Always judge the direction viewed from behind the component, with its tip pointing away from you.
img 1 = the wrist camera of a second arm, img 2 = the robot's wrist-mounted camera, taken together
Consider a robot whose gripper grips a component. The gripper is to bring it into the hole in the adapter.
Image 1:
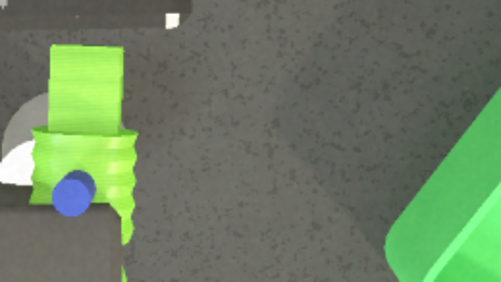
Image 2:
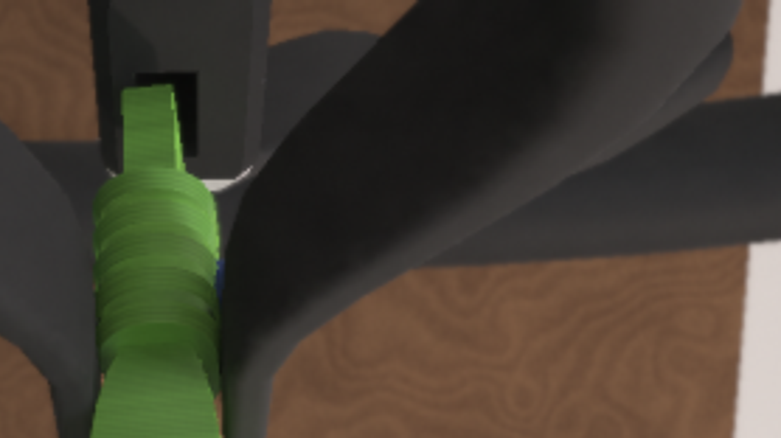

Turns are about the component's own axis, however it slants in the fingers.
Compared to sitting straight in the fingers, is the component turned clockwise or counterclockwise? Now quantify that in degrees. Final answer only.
5.8 deg counterclockwise
